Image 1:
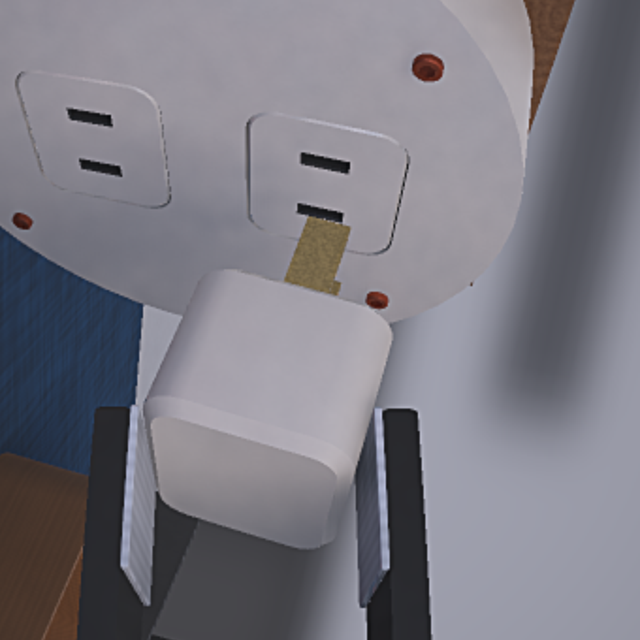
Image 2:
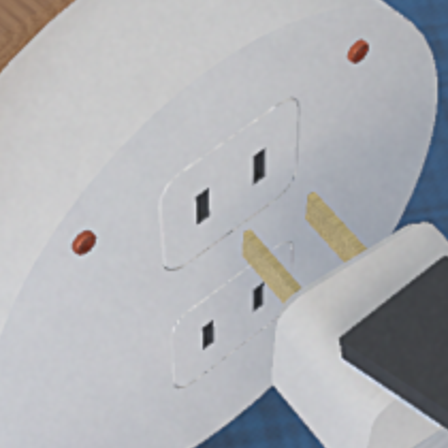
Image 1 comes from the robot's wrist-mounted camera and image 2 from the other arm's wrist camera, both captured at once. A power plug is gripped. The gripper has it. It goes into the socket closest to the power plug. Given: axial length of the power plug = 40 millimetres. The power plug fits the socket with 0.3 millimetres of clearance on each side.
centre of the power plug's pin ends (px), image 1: [325, 251]
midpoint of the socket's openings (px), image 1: [322, 189]
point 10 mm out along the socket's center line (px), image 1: [308, 239]
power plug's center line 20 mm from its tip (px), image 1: [287, 358]
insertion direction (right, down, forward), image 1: [0.26, -0.84, 0.47]
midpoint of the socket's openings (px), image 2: [231, 186]
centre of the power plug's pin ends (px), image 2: [277, 222]
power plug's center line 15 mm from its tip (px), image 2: [333, 286]
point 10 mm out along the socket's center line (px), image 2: [272, 221]
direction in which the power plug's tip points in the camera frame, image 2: [-0.57, -0.72, 0.40]
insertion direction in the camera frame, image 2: [-0.66, -0.63, 0.41]
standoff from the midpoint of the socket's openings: 12.4 mm
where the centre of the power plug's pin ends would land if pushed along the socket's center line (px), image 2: [225, 178]
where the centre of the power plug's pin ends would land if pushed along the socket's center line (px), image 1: [342, 188]
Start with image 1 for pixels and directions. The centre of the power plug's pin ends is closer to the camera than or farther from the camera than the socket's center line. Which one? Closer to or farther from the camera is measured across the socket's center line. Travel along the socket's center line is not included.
closer
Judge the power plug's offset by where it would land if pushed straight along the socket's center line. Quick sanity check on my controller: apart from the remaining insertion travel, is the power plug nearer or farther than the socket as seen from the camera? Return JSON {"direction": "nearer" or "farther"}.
{"direction": "nearer"}
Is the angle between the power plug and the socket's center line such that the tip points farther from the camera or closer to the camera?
farther
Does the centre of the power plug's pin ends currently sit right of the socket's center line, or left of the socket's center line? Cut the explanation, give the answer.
right
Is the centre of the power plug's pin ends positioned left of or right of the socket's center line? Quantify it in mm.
3.0 mm right
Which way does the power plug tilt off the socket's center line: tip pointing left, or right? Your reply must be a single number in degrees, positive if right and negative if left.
3.3
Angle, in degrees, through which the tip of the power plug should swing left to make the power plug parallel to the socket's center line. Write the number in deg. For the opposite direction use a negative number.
3.3
